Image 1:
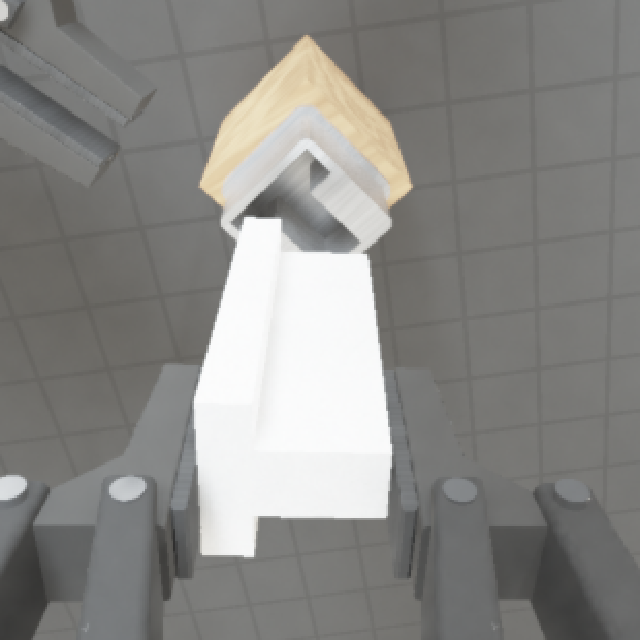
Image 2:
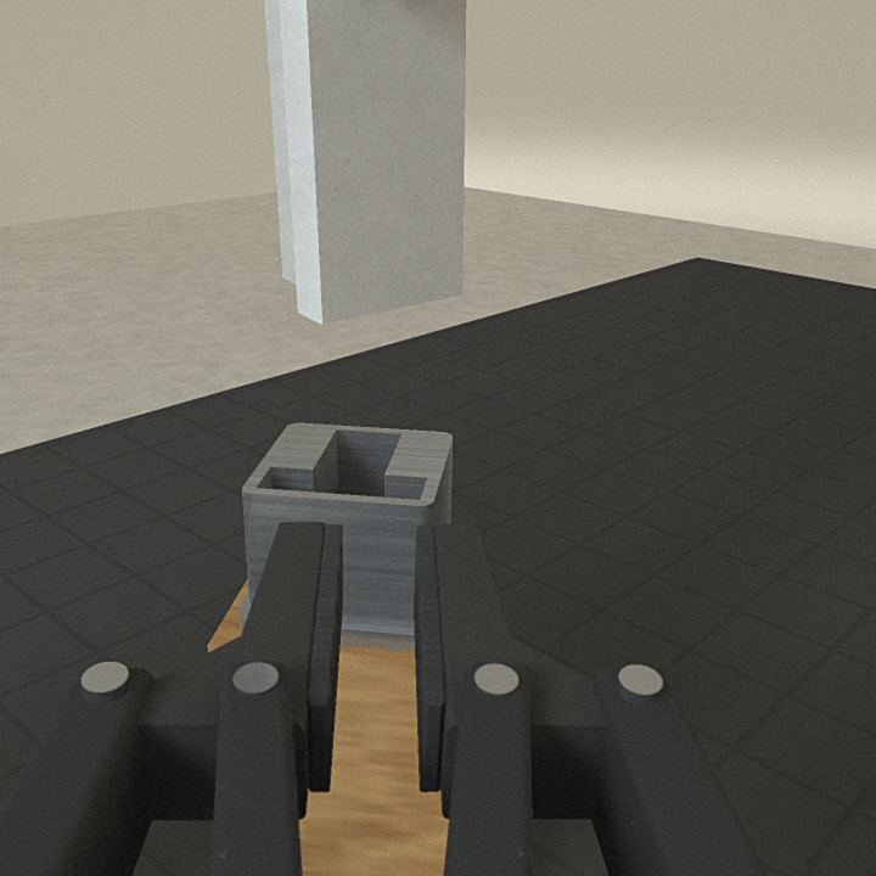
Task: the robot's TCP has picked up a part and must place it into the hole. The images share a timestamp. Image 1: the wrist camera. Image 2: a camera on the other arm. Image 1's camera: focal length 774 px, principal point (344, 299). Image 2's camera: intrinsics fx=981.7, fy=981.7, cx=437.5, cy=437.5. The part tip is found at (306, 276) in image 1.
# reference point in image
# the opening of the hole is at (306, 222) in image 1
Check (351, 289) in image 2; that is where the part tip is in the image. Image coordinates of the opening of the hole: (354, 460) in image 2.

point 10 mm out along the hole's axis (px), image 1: (306, 237)
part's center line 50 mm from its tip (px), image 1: (299, 395)
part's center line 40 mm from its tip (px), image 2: (342, 43)
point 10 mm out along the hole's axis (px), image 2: (353, 410)
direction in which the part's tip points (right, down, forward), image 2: [0.00, 0.91, 0.42]
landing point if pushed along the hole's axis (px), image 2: (354, 460)
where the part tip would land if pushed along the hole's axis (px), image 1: (306, 222)
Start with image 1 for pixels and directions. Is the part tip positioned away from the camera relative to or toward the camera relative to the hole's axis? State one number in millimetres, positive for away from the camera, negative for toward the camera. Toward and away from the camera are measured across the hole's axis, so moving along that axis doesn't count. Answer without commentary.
-0.1
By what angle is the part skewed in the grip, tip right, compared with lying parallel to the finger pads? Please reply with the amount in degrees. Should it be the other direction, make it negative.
1
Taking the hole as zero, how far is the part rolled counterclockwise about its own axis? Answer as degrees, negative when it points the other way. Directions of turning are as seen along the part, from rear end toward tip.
44
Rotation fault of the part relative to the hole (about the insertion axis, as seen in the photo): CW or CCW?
CCW
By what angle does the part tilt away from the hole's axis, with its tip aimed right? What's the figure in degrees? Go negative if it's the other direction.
1
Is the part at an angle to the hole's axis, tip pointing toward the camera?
no
